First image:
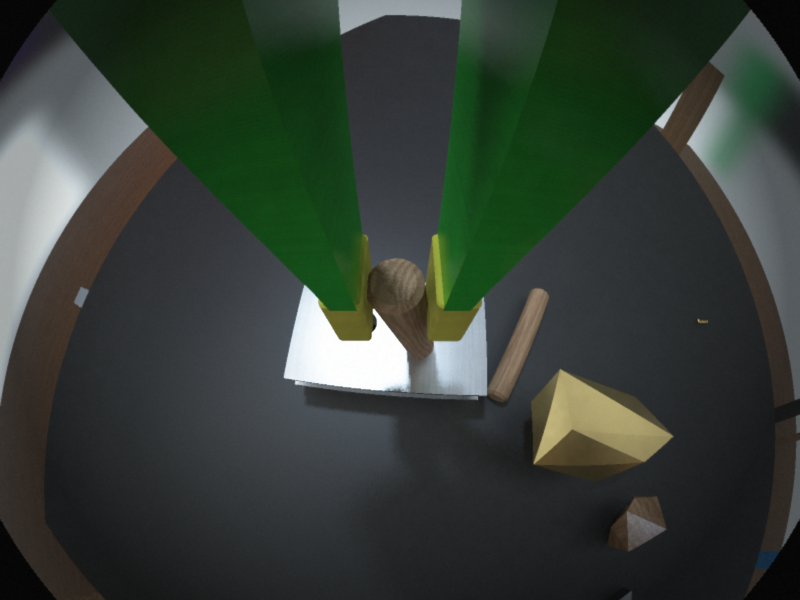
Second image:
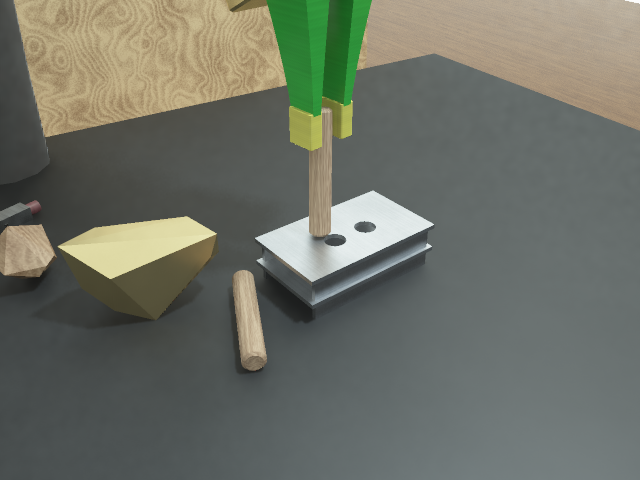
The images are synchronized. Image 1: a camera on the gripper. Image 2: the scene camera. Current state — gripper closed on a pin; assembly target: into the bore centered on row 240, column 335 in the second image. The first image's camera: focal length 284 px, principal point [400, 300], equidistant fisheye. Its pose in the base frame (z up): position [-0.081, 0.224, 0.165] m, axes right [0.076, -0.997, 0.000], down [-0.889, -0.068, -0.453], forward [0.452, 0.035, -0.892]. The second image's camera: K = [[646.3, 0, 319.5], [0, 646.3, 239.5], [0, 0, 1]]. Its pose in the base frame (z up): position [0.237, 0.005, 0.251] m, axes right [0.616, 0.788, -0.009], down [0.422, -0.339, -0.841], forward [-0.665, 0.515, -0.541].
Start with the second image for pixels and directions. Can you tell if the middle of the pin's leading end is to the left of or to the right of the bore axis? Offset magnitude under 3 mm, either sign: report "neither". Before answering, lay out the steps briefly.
Bottom at [319, 233], bore at [335, 240]
Gap along the axis ≈ 1.2 mm
Pushed straight in, it lands at [319, 235]
Its miss has a component of 15.1 px left
Scale that way ≈ 1.58 px/mm
Offset = 15.1 / 1.58 = 9.6 mm
=> Left
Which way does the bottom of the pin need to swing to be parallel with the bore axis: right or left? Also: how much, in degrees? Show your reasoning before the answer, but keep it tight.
Bottom at [319, 233]
50 mm back along its center line: [320, 157]
If it were straight, that would be at [319, 162]
The difference has a component of 1.2 px right
At about 1.67 px/mm, that's 1.2 / 1.67 = 0.7 mm
Its tail end leans asin(0.7 / 50) = 1° that way, so its bottom points left
=> Right, 1°
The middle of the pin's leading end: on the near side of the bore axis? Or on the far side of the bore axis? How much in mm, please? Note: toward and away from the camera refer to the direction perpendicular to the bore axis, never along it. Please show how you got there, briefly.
The second image: bottom at [319, 233], bore at [335, 240]
The first image: bottom at [419, 345], bore at [412, 326]
Let g be the gap along the axis, d the offset away from the second image's camera, and s the offset to the right in the second image
s ≈ -9.6 mm
In the second image it looks 3.9 mm out along the axis: 0.84 g + 0.54 d + 0.01 s = 3.9
In the first image it looks -8.9 mm out along the axis: 0.37 g - 0.75 d + 0.55 s = -8.9
Solving: g = 1.3 mm, d = 5.4 mm
=> Far side, 5.4 mm
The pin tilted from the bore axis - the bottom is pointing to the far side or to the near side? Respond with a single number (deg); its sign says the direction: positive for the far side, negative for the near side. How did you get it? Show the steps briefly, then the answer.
Bottom at [319, 233]
50 mm back along its center line: [320, 157]
If it were straight, that would be at [319, 162]
The difference has a component of 7.0 px to the far side
At about 0.73 px/mm, that's 7.0 / 0.73 = 9.6 mm
Its tail end leans asin(9.6 / 50) = 11° that way, so its bottom points to the near side
=> -11
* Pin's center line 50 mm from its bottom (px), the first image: [408, 318]
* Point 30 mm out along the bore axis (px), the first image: [415, 299]
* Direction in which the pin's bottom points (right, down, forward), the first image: [0.14, 0.33, 0.93]
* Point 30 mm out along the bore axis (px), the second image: [335, 198]
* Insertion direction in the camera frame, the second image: [0.01, 0.84, 0.54]
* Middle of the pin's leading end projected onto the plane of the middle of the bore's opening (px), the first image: [419, 346]
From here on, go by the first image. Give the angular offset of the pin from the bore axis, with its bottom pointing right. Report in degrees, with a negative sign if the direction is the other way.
7
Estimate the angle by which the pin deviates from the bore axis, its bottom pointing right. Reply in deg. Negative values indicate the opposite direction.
7
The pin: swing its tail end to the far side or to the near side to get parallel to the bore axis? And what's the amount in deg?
Far side, 9°
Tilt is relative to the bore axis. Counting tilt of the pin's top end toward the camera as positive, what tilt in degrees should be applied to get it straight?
-9°
